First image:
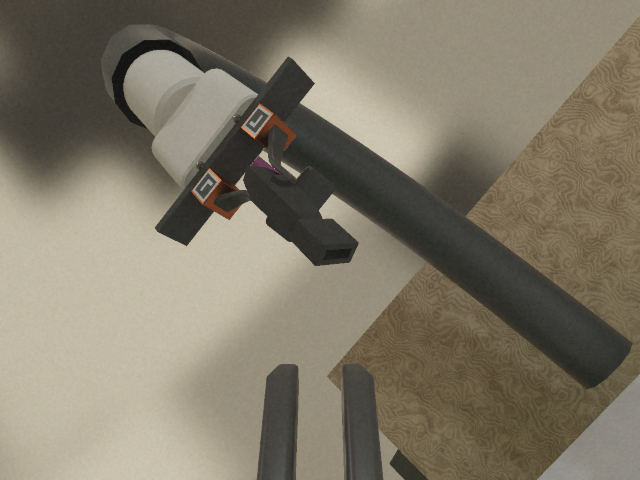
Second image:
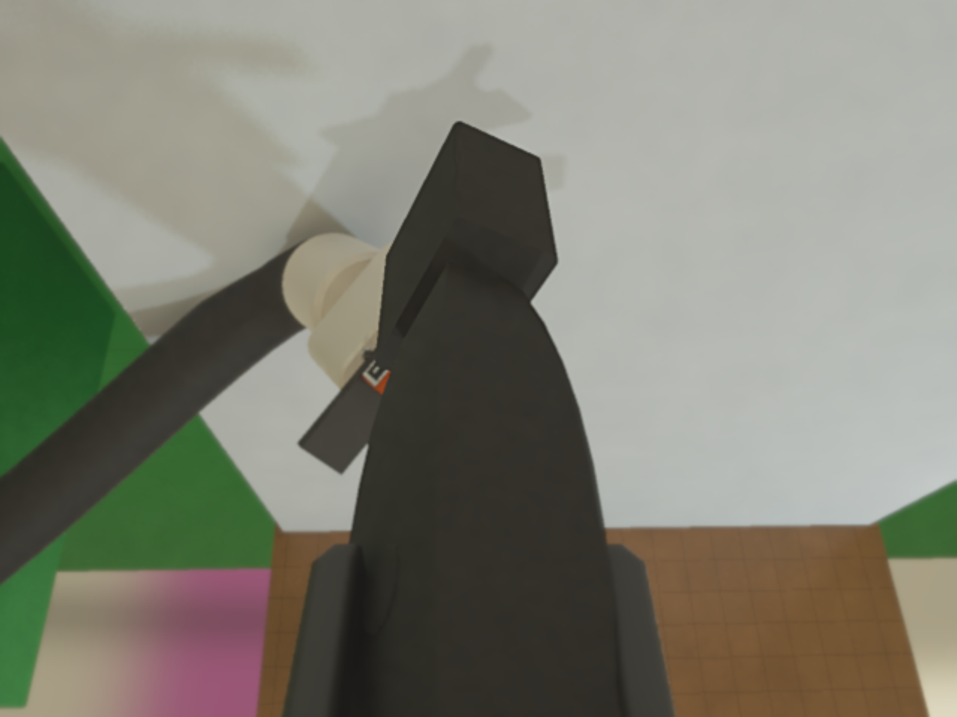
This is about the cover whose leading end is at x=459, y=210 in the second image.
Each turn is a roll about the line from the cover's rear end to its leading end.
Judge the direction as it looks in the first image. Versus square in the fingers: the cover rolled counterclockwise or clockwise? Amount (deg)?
Counterclockwise, 27°
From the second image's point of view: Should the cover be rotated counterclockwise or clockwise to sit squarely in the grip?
Counterclockwise
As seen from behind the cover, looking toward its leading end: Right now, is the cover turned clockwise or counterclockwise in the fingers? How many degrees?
Clockwise, 27°
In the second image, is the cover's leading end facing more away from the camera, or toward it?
Away
